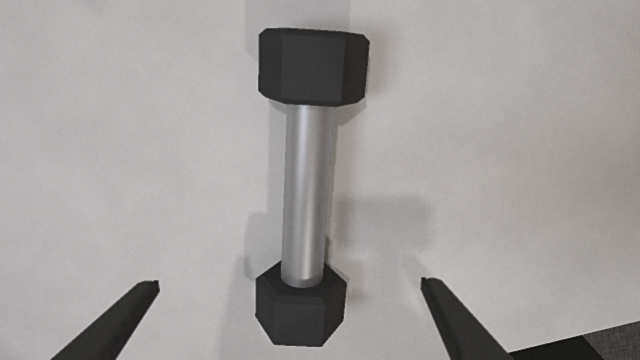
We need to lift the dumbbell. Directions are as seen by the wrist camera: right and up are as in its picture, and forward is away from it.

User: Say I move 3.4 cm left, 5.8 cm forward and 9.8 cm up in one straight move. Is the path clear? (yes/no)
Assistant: no

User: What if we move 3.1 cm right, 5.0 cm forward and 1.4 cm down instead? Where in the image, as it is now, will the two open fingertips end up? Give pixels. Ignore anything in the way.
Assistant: (272, 288) and (462, 286)

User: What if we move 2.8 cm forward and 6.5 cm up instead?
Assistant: (187, 104) and (403, 102)

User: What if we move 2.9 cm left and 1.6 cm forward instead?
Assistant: (98, 274) and (331, 271)

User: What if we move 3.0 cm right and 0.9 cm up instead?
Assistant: (249, 258) and (509, 256)

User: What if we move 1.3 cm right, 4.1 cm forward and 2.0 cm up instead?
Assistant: (228, 214) and (427, 212)

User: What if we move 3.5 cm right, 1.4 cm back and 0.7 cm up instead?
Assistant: (260, 274) and (552, 271)

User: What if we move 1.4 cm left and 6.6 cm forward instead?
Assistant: (184, 250) and (357, 248)
